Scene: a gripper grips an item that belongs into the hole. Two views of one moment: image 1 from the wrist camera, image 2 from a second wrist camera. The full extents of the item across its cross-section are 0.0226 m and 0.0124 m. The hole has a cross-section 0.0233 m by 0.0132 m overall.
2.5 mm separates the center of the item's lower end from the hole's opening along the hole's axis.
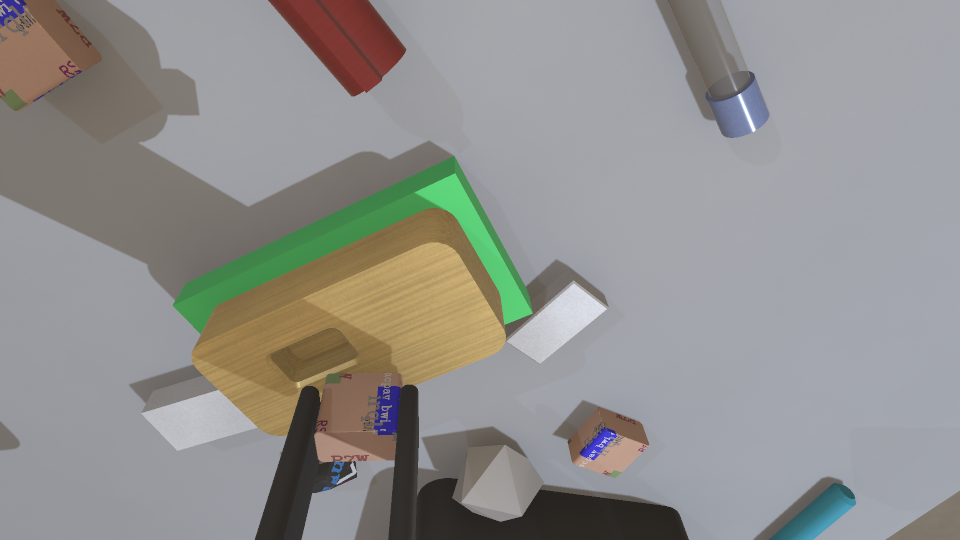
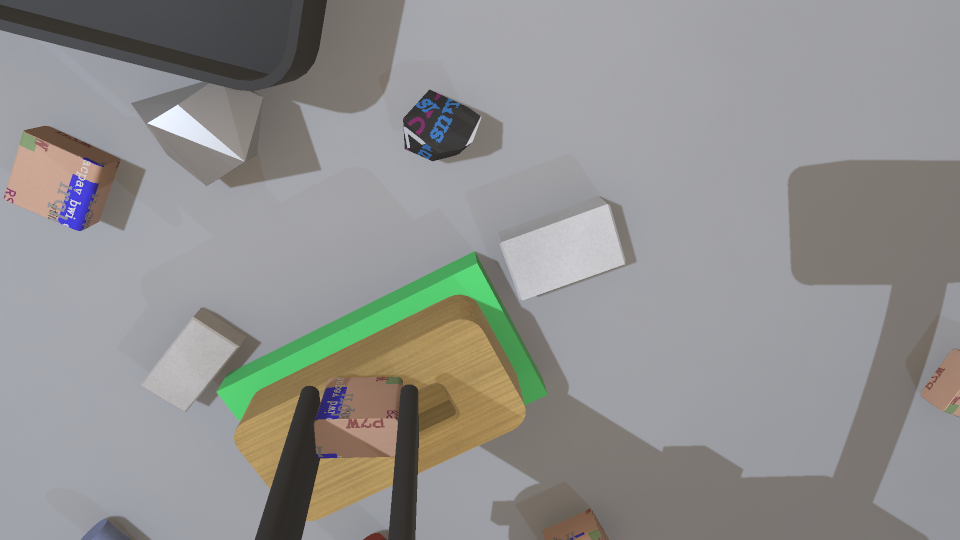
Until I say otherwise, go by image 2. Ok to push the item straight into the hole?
No. Twist the item 28° anticlockwise, as seen from its rear end. Move the item 16 mm to the right and 8 mm further from the camera. Then slide it straight in.
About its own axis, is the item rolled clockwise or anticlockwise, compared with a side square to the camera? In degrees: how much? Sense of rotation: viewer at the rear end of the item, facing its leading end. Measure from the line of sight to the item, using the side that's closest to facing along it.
anticlockwise, 12°
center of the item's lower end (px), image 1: (365, 387)
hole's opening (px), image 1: (313, 359)
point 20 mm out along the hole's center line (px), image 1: (300, 409)
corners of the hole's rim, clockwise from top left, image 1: (266, 358), (334, 329), (359, 359), (293, 386)
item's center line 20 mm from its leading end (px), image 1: (358, 440)
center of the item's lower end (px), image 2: (366, 394)
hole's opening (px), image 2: (415, 415)
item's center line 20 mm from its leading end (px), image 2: (358, 433)
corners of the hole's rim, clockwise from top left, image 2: (373, 415), (438, 384), (458, 415), (393, 446)
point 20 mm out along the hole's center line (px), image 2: (414, 456)
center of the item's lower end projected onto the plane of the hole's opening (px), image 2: (366, 390)
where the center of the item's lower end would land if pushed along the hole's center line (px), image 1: (366, 381)
